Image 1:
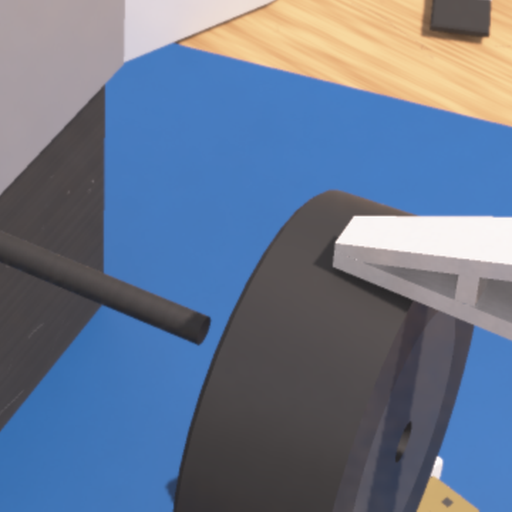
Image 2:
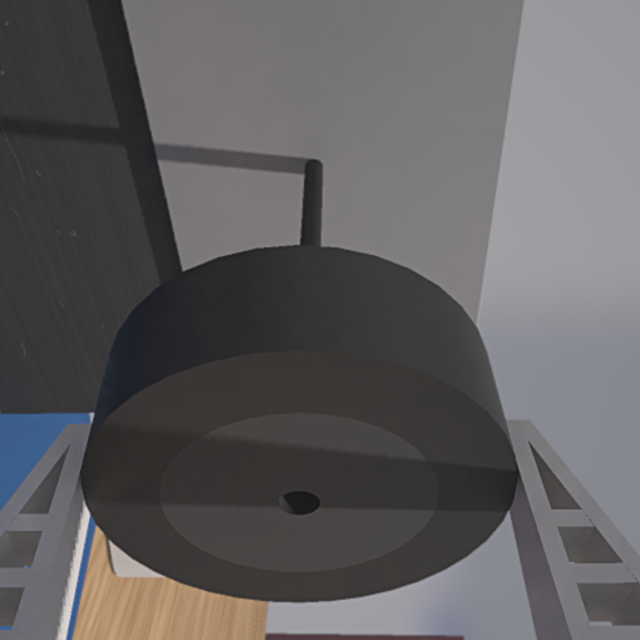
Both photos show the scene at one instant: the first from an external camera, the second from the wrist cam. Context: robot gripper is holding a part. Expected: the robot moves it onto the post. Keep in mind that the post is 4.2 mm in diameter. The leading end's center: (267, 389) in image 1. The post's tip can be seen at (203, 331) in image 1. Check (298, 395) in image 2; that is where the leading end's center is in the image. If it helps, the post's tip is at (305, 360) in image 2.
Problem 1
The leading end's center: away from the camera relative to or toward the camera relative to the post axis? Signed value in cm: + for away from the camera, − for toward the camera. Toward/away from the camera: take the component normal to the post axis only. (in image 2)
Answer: -0.47
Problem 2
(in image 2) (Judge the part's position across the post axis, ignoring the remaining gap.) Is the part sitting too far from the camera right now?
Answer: No
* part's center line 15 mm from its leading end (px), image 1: (374, 430)
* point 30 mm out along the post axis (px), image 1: (410, 416)
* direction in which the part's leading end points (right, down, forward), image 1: [-0.87, -0.28, 0.40]
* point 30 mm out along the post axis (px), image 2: (298, 517)
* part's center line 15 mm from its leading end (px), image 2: (298, 478)
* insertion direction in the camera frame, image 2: [0.04, -0.71, 0.70]
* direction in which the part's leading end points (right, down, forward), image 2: [0.00, -0.71, 0.70]
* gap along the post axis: 1.20 cm
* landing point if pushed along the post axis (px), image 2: (300, 339)
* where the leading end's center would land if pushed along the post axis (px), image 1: (187, 355)
